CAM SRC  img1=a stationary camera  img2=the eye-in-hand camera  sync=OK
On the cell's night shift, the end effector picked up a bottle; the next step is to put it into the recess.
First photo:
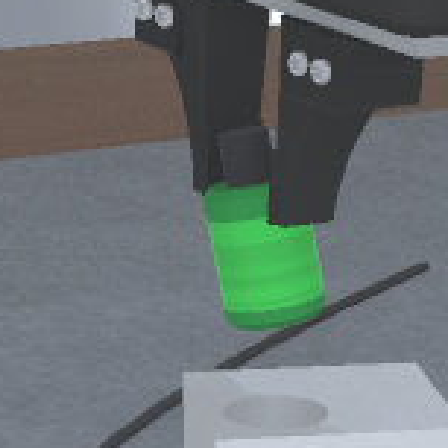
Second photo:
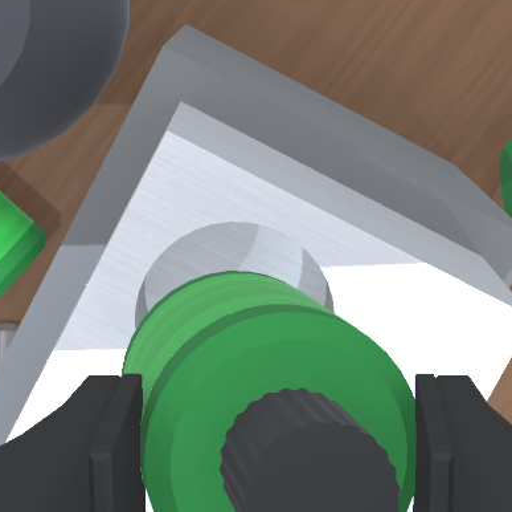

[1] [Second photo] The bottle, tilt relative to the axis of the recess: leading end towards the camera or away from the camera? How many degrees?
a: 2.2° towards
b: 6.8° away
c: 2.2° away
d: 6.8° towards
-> b
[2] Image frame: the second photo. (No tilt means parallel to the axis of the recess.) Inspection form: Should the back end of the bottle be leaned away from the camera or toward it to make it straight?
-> The back end should be leaned 6.8° away from the camera.
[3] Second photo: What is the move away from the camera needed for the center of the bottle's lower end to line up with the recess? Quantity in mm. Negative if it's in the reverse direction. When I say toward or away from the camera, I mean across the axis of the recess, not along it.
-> -0.1
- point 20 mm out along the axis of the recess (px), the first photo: (276, 334)
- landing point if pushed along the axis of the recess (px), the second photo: (232, 320)
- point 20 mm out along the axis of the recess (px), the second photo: (234, 367)
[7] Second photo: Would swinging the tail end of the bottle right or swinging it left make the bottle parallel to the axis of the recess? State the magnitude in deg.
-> left, 9.1°
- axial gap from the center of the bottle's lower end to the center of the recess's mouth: 24.0 mm
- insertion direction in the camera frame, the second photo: [-0.06, -0.14, 0.99]
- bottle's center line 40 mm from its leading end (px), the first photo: (247, 156)
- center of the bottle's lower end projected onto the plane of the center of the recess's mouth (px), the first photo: (277, 412)
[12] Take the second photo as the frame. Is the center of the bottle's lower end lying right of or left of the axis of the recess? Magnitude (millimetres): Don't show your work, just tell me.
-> left, 0.4 mm
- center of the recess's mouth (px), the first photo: (276, 411)
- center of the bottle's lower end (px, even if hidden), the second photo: (230, 379)
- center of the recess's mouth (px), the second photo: (235, 319)
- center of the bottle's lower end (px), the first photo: (277, 318)
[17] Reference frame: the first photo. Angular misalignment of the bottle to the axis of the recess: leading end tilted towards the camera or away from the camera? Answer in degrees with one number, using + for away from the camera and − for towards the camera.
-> -3.4
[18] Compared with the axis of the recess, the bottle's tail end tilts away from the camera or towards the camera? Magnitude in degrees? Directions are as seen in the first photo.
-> away, 3.4°
